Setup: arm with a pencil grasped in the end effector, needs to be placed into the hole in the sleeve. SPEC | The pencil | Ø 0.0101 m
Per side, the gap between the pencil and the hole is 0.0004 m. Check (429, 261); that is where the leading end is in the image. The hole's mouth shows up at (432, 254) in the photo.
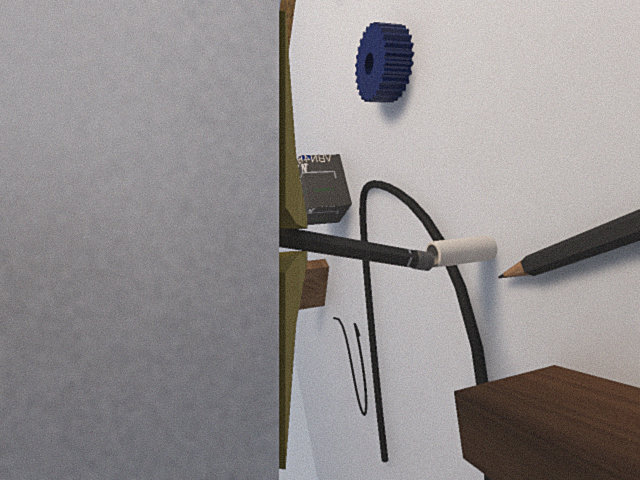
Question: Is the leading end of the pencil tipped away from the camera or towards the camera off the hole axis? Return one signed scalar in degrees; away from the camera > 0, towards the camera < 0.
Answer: 7.9

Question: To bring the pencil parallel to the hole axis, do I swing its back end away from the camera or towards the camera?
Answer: away

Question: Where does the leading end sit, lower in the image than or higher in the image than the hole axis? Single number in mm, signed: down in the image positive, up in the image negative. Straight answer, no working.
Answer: 3.5

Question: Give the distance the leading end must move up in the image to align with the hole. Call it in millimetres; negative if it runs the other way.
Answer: 3.5

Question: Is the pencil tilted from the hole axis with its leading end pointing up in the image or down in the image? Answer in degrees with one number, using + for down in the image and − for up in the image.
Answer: 13.6

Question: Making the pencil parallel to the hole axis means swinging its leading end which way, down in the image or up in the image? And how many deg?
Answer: 13.6° up

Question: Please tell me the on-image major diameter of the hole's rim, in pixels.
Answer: 21

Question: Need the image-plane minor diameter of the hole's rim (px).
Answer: 12

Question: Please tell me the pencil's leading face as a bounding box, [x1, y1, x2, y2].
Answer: [424, 254, 434, 269]

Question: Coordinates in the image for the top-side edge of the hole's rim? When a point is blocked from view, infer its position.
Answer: (430, 244)

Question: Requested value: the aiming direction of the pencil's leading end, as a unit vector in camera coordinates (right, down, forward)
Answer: [0.91, 0.16, 0.39]

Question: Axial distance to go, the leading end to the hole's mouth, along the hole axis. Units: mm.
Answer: 2.2 mm

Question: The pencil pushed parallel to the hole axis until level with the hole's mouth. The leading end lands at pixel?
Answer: (432, 261)

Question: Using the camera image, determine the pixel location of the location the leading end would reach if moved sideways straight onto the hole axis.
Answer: (428, 255)

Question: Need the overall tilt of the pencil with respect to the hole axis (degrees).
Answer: 15.7
